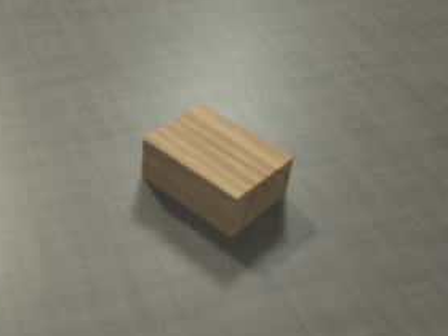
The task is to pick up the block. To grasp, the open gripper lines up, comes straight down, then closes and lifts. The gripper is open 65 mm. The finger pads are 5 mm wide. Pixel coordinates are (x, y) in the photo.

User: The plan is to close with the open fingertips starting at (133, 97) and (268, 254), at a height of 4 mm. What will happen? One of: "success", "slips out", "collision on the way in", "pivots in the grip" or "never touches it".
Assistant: success
